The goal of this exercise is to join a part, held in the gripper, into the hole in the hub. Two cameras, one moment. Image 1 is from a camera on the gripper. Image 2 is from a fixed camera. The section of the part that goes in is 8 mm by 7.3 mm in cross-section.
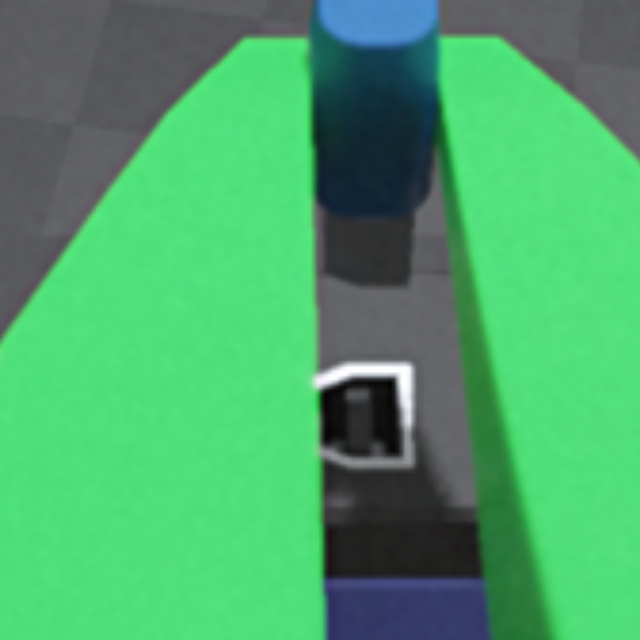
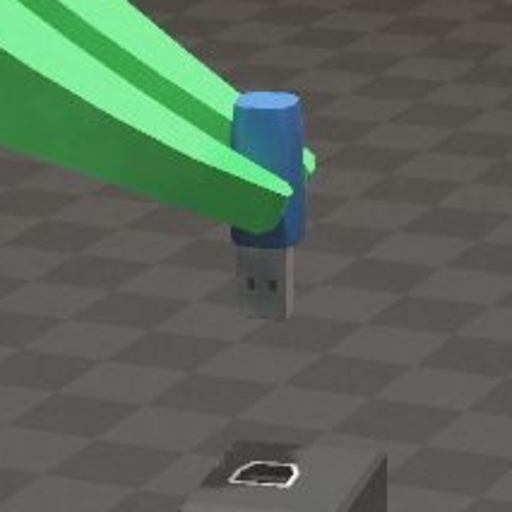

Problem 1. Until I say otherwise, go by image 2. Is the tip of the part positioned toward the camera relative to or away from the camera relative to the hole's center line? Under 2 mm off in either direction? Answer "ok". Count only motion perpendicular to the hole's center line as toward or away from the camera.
ok
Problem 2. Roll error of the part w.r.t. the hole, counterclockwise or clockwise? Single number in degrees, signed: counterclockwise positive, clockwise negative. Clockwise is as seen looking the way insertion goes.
0
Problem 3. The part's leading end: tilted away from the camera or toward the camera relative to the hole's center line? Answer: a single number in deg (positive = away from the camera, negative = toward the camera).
+1
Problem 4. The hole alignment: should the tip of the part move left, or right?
Left
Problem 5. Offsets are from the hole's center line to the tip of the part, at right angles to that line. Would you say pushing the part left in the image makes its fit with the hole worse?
No
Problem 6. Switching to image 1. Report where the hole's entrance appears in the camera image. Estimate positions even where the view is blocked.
(359, 416)
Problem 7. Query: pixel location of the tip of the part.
(365, 248)
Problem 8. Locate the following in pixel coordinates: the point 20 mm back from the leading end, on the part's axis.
(371, 108)
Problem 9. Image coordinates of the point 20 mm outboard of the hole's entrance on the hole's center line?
(363, 306)
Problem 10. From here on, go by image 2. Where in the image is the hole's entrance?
(266, 473)
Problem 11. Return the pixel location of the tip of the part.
(268, 311)
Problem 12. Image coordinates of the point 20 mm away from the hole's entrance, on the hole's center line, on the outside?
(263, 356)
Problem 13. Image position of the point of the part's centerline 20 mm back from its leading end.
(267, 189)
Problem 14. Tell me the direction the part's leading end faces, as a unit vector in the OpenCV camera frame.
[0.03, 0.89, 0.45]
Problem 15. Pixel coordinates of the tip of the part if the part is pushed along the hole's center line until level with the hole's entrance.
(273, 474)
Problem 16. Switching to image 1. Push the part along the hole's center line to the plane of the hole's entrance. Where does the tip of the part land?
(360, 404)
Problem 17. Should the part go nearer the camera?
Yes
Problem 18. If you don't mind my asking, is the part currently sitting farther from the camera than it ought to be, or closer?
farther
